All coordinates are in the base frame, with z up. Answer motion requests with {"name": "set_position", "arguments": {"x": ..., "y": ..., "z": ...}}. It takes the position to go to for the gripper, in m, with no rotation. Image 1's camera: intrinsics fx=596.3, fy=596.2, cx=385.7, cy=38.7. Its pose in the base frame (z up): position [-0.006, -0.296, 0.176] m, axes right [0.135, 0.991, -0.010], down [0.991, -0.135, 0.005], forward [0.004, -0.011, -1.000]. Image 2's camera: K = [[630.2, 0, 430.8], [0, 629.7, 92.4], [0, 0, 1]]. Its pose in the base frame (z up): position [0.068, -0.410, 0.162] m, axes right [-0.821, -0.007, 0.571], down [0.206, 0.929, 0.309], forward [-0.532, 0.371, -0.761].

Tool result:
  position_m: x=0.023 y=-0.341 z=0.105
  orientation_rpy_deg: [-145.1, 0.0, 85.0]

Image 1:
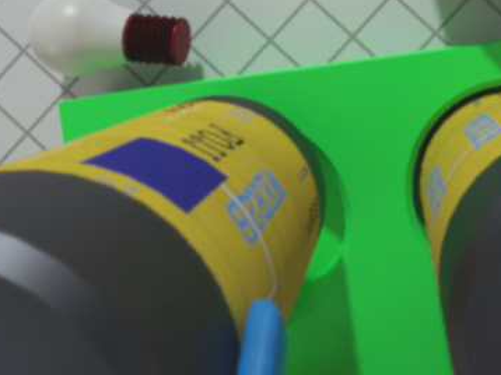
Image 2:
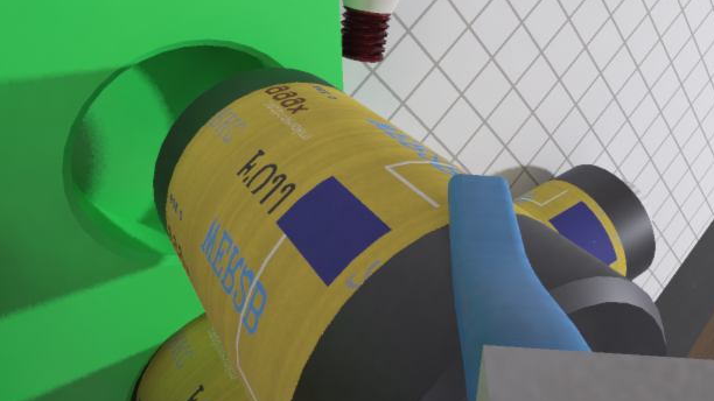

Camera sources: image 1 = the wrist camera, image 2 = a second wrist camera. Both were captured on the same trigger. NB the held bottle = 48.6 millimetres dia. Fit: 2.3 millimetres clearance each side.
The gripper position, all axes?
x=0.023 y=-0.341 z=0.105
